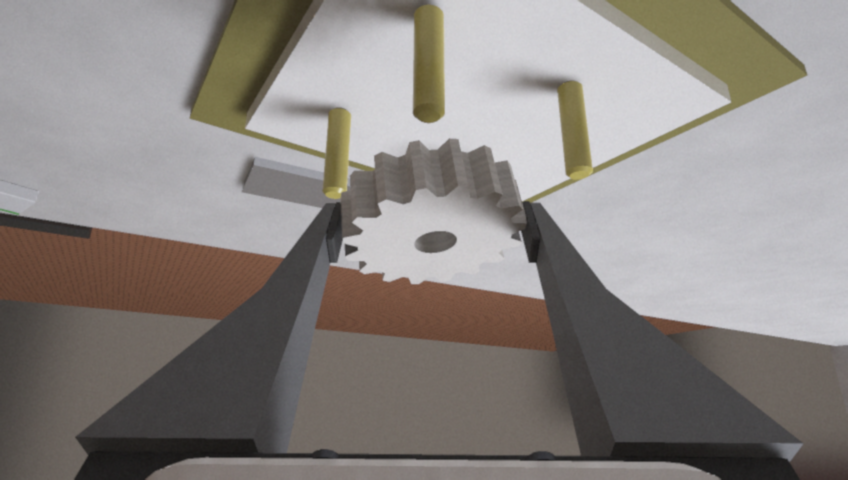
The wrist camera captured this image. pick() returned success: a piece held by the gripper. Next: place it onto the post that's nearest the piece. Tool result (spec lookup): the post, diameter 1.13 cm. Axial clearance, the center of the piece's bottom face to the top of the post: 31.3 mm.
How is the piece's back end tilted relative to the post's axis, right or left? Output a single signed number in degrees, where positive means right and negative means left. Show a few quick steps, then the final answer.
Leading end at (429, 198)
10 mm back along its center line: (432, 224)
If it were straight, that would be at (428, 227)
The difference has a component of 4.0 px right
At about 3.18 px/mm, that's 4.0 / 3.18 = 1.3 mm
Its back end leans asin(1.3 / 10) = 7° that way, so its leading end points left
=> +7
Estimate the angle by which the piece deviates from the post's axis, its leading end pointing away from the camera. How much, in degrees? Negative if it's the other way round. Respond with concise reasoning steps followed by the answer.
Leading end at (429, 198)
10 mm back along its center line: (432, 224)
If it were straight, that would be at (428, 227)
The difference has a component of 2.2 px toward the camera
At about 1.15 px/mm, that's 2.2 / 1.15 = 1.9 mm
Its back end leans asin(1.9 / 10) = 11° that way, so its leading end points away from the camera
=> +11
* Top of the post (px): (428, 116)
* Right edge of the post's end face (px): (440, 116)
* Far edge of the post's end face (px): (428, 123)
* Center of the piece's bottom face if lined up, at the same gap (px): (428, 199)
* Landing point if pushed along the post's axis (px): (429, 115)
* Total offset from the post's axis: 0.8 mm
